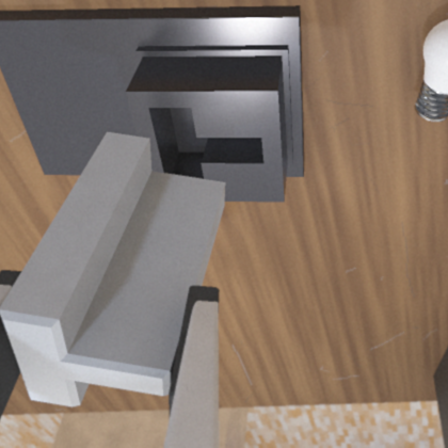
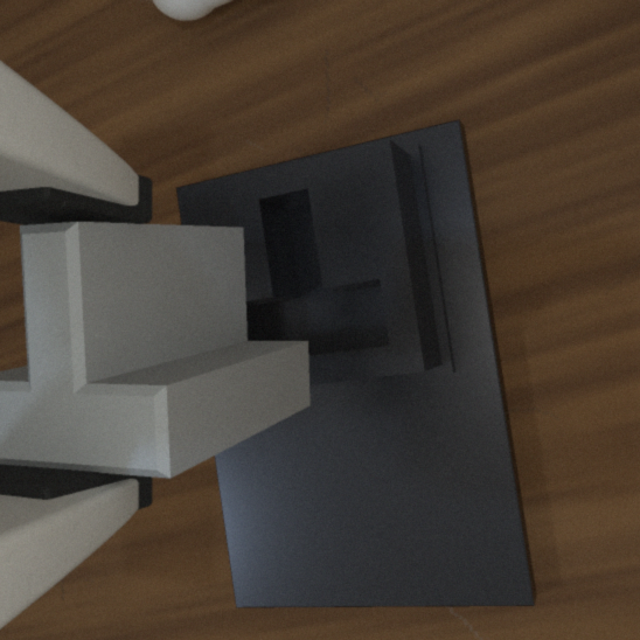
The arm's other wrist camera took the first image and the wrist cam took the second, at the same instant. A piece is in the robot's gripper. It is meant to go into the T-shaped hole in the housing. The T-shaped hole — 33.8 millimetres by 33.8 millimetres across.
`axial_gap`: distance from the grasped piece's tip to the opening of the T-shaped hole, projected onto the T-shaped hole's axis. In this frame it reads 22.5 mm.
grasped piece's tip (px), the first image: (169,182)
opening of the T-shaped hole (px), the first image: (210,150)
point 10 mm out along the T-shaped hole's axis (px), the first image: (205,171)
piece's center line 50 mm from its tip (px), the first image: (104,341)
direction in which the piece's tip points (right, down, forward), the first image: [0.12, -0.60, 0.79]
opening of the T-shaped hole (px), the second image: (295,274)
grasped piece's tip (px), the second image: (226,315)
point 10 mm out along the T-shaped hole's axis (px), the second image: (279,273)
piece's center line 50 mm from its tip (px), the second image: (81,343)
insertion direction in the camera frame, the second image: [0.44, -0.03, 0.90]
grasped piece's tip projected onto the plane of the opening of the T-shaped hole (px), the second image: (267,314)
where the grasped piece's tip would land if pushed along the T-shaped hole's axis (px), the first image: (185,133)
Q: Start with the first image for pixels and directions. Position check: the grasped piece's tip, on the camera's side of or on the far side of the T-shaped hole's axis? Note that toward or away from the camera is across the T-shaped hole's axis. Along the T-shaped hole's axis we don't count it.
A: camera's side
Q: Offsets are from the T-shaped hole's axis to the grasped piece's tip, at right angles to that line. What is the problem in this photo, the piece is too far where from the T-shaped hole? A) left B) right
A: A
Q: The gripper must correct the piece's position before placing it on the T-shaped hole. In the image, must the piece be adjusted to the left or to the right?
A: To the right
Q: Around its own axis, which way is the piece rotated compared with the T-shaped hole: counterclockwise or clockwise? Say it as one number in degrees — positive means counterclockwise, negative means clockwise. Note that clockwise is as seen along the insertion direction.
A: -8
